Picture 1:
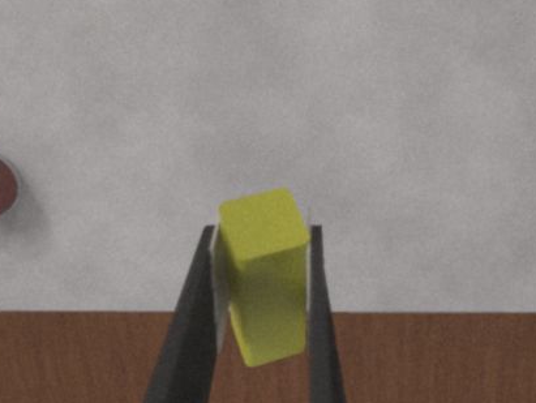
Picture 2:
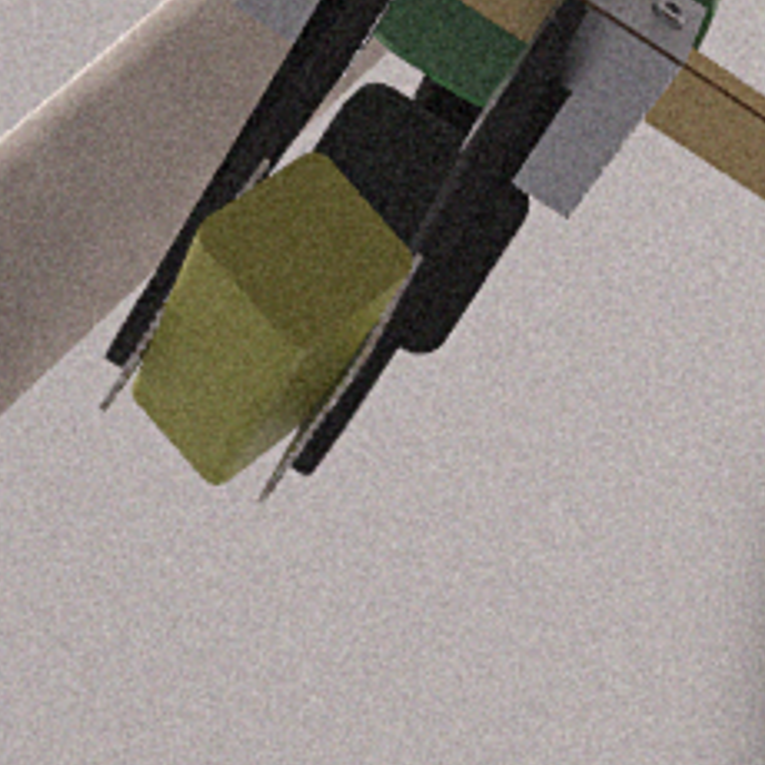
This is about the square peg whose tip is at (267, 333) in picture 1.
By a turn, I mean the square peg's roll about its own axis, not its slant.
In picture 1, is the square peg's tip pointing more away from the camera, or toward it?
Away

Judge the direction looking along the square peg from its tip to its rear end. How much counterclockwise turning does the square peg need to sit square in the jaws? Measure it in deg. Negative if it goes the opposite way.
+20
